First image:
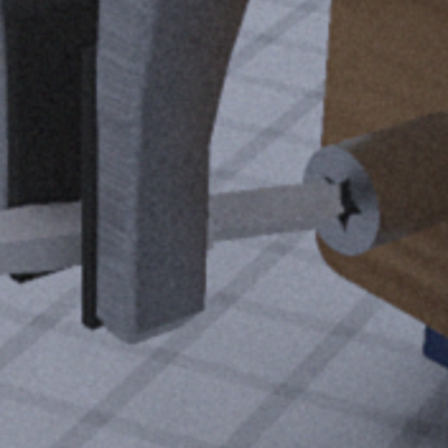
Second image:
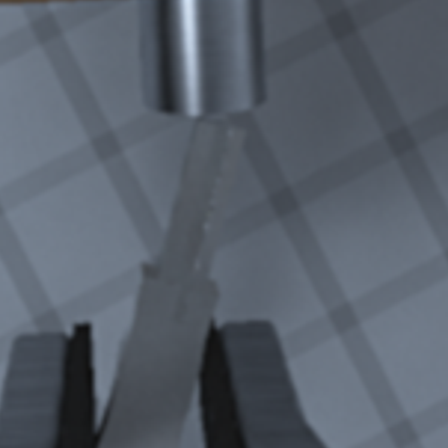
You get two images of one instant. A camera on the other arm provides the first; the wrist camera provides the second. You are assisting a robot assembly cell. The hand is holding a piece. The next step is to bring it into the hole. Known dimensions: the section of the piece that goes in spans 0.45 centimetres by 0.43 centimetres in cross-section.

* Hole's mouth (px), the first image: (340, 201)
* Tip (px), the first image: (334, 201)
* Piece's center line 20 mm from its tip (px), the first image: (133, 226)
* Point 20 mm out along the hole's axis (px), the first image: (174, 257)
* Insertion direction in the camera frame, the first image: [0.75, -0.28, 0.59]
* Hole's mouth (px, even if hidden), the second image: (204, 99)
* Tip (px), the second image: (219, 123)
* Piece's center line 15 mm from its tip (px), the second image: (175, 295)
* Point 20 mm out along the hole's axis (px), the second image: (216, 332)
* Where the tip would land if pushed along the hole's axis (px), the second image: (218, 101)
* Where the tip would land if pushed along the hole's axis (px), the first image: (348, 196)

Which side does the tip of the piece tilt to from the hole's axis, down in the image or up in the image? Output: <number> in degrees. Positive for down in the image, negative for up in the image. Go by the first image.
+11

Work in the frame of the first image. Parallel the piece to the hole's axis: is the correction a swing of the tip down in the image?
No

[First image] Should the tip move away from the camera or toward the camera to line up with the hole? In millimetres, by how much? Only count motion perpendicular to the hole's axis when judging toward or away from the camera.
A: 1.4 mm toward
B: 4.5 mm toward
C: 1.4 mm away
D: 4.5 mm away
C

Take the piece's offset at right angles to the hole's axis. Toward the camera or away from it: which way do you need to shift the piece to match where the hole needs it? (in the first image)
Away

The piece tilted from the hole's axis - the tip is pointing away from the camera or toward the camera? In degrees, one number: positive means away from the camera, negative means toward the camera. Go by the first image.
-14

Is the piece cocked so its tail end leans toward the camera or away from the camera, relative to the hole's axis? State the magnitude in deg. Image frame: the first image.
Away, 14 deg
